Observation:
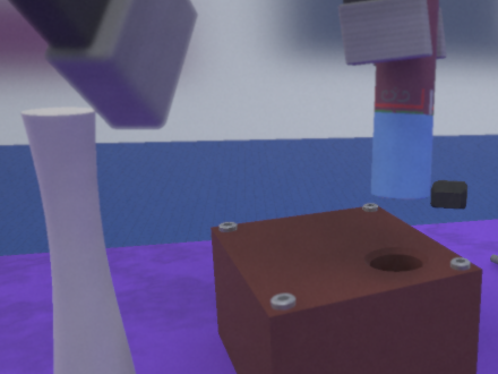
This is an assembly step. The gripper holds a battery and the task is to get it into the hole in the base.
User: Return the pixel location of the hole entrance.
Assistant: (396, 258)

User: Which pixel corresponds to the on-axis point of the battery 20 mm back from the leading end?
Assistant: (403, 130)

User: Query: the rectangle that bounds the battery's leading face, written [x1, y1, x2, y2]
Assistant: [371, 191, 429, 199]

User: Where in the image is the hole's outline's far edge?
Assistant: (396, 249)

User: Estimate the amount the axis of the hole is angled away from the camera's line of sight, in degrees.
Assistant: 68

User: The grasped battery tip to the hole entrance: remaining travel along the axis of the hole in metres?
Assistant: 0.028 m

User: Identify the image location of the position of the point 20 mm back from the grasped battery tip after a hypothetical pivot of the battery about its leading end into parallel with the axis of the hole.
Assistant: (401, 131)

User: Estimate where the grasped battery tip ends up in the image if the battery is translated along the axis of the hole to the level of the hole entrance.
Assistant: (399, 278)

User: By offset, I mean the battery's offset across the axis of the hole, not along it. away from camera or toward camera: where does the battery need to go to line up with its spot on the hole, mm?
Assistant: away from camera, 17 mm

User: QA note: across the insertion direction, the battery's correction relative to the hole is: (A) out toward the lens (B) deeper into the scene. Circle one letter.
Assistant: B

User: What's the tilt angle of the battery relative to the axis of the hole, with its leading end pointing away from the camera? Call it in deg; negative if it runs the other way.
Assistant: -8
